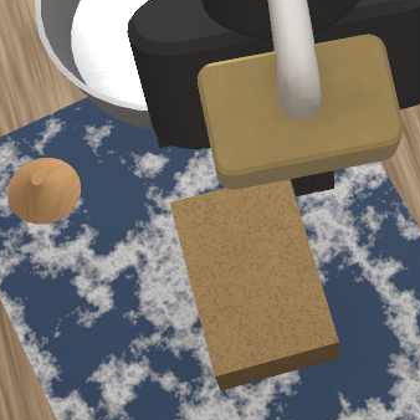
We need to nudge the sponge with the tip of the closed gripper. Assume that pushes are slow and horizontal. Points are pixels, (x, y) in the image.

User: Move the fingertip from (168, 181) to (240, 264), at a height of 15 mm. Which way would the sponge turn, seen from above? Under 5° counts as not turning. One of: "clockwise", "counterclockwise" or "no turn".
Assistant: no turn
